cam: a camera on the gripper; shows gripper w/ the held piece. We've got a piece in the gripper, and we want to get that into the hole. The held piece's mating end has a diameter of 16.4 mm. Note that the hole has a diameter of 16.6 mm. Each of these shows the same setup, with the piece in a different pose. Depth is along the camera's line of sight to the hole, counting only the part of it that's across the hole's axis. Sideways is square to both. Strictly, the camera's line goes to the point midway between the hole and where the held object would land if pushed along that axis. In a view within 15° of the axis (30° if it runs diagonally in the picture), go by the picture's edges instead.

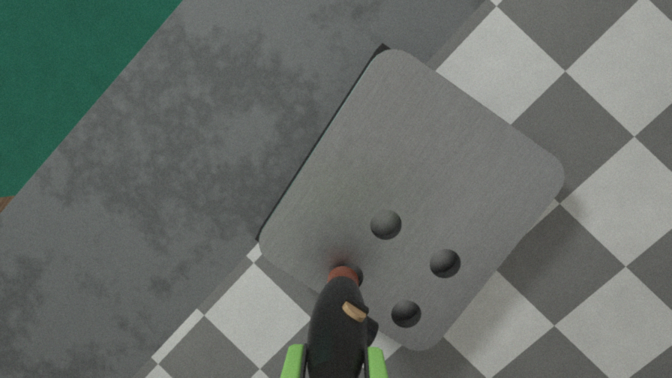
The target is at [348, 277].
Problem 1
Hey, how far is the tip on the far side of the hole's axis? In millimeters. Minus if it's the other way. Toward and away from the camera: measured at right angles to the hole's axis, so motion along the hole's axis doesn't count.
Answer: 0
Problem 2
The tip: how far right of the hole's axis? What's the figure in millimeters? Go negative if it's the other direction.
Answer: -3
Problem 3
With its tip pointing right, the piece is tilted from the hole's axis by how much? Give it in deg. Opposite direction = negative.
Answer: 3
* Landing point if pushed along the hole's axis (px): [343, 277]
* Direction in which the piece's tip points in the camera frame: [0.07, -0.19, 0.98]
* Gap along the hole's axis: 3 mm

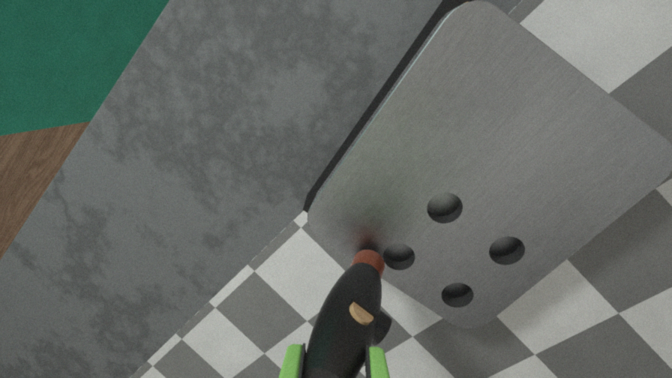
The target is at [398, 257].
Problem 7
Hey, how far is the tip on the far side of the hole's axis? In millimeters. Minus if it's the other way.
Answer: 1
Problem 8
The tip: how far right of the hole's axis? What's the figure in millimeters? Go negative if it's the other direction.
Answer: -15
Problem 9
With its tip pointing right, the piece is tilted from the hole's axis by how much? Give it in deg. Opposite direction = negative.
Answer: 9
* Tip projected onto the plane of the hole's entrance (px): [369, 257]
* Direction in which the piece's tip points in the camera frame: [0.29, -0.37, 0.88]
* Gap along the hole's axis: 4 mm

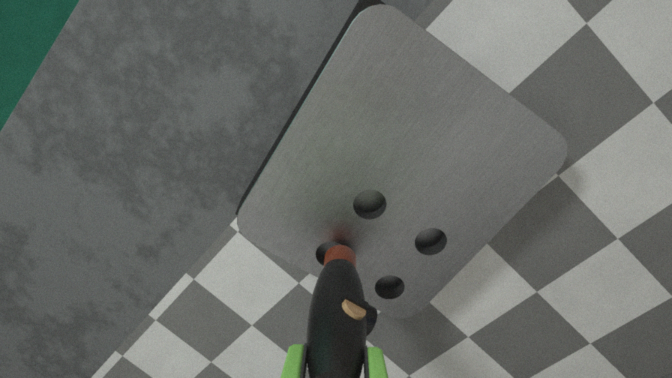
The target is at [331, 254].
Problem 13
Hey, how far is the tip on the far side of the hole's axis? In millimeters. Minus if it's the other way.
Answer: -1
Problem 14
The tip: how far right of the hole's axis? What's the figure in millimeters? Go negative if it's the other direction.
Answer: 5
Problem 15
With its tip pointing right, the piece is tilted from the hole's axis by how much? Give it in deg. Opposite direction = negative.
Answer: 1
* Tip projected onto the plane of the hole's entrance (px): [340, 254]
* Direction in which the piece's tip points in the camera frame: [0.04, -0.41, 0.91]
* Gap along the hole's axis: 3 mm

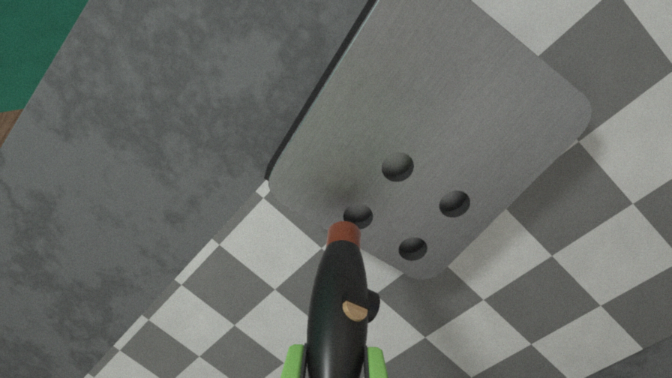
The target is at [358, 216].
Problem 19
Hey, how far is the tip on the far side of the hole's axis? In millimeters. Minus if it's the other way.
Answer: -4
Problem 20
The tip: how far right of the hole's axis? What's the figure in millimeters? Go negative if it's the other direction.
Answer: -7
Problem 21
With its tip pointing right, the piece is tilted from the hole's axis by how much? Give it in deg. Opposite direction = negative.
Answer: 4
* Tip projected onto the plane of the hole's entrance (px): [344, 211]
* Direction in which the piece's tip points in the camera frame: [0.07, -0.65, 0.76]
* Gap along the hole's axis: 20 mm

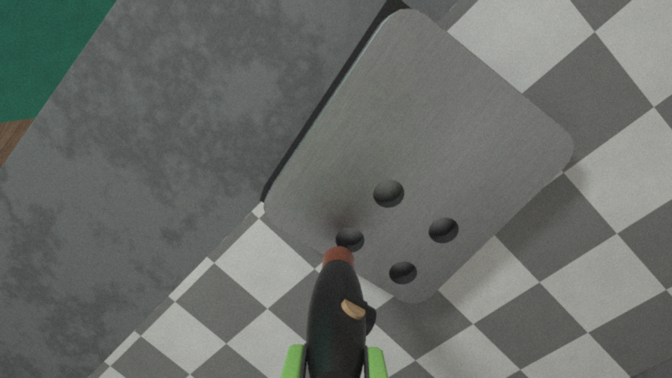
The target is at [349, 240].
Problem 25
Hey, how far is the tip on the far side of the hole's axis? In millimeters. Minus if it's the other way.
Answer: 1
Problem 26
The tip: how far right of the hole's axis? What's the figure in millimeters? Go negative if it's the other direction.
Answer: -6
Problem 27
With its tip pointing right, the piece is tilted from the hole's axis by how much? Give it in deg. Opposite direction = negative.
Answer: 0
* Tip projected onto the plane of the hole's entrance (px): [339, 241]
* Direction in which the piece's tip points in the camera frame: [0.02, -0.40, 0.92]
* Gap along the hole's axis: 17 mm

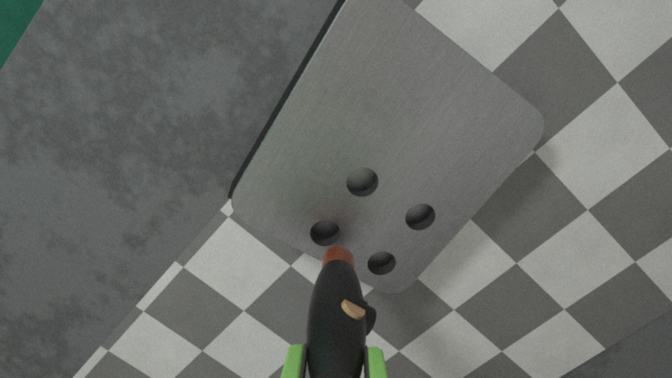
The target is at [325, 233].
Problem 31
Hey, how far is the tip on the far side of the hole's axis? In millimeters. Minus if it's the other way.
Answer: 9
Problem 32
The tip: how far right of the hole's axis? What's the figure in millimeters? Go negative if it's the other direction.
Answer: 6
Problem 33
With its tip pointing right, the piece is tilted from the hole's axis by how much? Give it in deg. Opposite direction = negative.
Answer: 4
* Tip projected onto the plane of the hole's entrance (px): [337, 245]
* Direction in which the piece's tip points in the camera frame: [0.02, -0.40, 0.92]
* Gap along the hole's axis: 12 mm

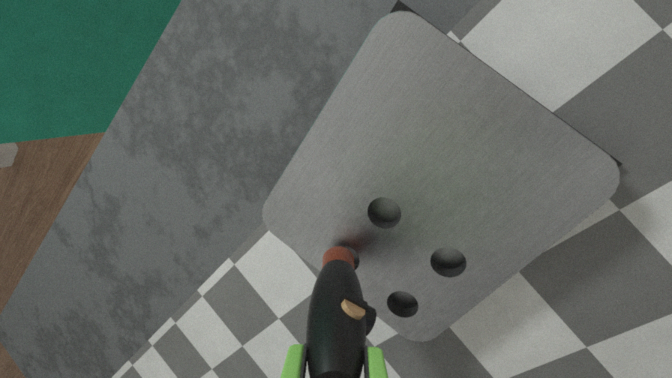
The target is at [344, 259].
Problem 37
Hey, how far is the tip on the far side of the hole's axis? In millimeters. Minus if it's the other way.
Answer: -1
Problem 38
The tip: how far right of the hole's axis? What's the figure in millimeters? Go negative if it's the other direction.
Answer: -3
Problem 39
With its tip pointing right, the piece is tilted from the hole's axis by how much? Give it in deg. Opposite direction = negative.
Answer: -16
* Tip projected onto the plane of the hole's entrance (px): [340, 255]
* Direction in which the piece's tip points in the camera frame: [0.02, -0.40, 0.92]
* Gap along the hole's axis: 3 mm

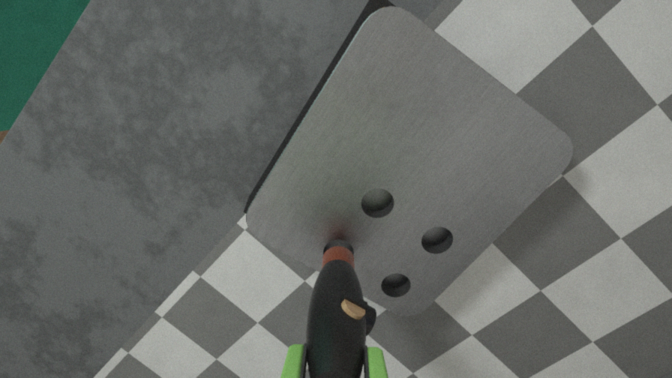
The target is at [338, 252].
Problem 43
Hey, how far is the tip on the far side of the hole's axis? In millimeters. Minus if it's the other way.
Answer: 0
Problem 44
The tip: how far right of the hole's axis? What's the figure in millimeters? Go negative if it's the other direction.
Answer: 0
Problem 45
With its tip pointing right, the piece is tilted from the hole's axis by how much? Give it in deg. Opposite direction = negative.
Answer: 0
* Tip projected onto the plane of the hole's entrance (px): [338, 252]
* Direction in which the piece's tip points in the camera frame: [0.02, -0.40, 0.92]
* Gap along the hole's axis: 5 mm
